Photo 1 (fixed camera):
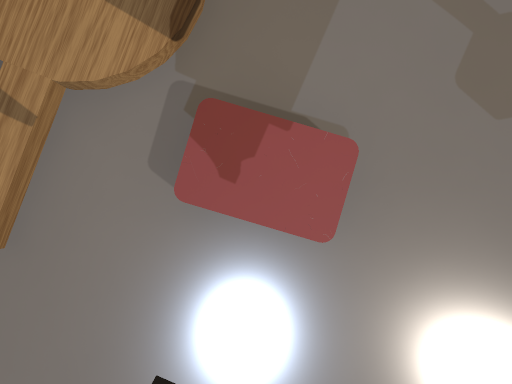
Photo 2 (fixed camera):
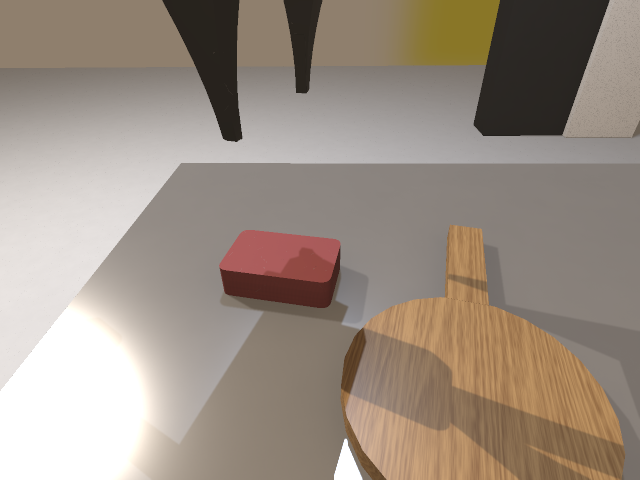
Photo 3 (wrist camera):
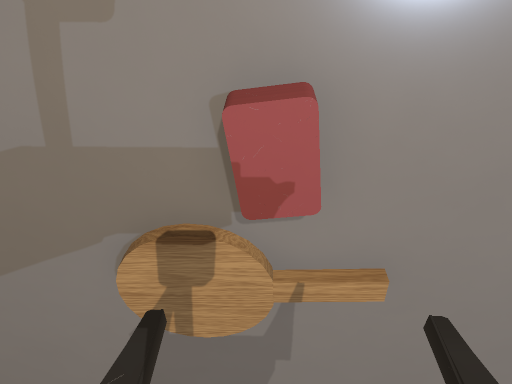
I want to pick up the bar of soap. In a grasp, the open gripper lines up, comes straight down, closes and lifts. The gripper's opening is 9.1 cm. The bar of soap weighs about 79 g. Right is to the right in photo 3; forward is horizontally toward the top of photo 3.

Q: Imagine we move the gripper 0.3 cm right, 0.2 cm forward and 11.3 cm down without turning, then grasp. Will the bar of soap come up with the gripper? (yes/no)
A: yes

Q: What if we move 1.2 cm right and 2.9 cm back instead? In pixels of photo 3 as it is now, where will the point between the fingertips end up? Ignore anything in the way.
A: [318, 361]

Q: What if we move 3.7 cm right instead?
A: [399, 321]

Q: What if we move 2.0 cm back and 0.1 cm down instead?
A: [290, 347]
